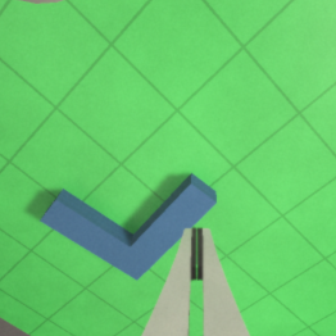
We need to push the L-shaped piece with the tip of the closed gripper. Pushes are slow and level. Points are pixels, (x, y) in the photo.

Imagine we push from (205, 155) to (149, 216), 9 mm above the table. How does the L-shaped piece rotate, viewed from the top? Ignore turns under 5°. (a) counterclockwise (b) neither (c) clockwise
b
